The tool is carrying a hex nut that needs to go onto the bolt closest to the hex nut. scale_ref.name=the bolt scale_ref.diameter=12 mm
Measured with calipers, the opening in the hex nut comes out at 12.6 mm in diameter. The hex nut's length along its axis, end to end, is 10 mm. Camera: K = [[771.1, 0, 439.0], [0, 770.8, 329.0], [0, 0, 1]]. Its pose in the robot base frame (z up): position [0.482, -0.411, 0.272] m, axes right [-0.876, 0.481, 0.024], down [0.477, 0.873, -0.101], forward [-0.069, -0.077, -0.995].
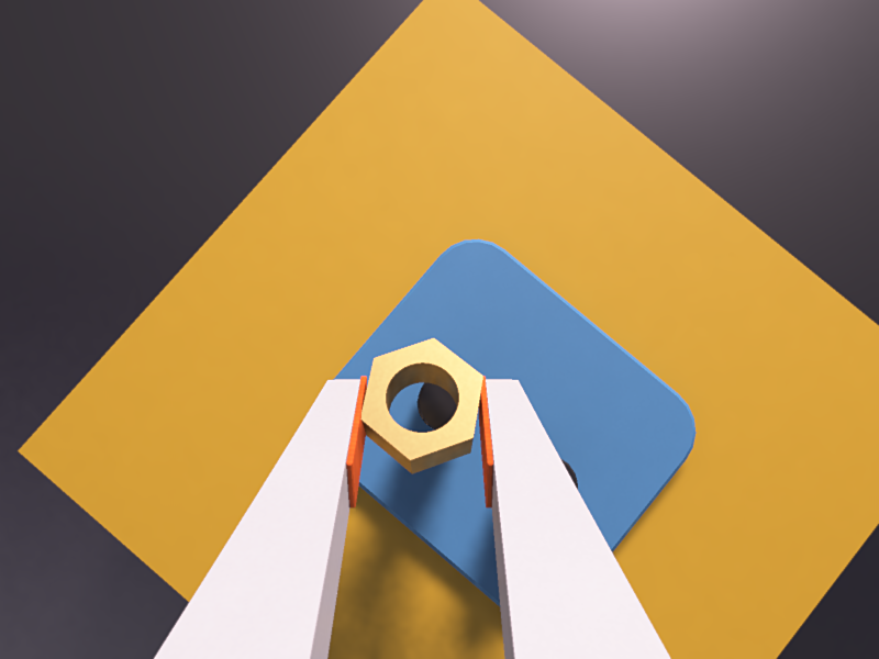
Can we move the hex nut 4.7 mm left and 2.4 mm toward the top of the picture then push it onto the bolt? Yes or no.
No. That move goes the wrong way. Tilt the hex nut's rear end 18 degrees toward the bottom of the picture, pivoting on its leading end. Move the hex nut 4.7 mm right and 2.4 mm toward the top of the picture. Then guide it straight on.
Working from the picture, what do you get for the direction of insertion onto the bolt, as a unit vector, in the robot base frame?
[0.00, 0.00, -1.00]
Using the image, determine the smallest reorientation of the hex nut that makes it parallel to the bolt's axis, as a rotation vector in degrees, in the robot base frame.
[-16, 8, 0]
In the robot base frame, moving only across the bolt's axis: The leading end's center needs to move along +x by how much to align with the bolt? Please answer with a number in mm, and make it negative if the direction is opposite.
-5.3
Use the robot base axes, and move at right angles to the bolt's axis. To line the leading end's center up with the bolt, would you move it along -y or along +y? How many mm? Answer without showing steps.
+y, 0.2 mm
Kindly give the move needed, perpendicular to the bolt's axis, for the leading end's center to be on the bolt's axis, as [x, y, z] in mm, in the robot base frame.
[-5.3, 0.2, 0.0]
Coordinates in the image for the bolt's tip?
[448, 402]
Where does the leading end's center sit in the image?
[423, 415]
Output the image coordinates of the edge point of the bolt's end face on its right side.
[478, 402]
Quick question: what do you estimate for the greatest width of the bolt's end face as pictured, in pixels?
61 px
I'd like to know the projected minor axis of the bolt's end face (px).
60 px
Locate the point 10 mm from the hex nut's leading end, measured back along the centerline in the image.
[422, 397]
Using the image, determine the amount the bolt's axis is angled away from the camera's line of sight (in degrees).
2 degrees
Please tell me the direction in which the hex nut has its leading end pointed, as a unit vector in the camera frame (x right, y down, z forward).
[0.00, 0.40, 0.91]
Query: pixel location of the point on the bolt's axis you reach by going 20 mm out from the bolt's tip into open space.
[452, 401]
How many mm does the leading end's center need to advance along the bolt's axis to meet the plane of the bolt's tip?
Unclear when looking along the axis: roughly 0 to 13 mm. A side view would settle it.
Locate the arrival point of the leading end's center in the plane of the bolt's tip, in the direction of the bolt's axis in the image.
[423, 414]
